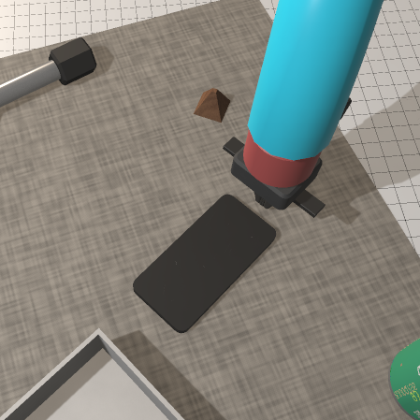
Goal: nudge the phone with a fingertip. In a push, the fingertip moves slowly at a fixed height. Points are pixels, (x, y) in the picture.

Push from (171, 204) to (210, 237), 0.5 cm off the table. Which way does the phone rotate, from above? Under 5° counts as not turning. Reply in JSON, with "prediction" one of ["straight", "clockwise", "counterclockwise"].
{"prediction": "clockwise"}
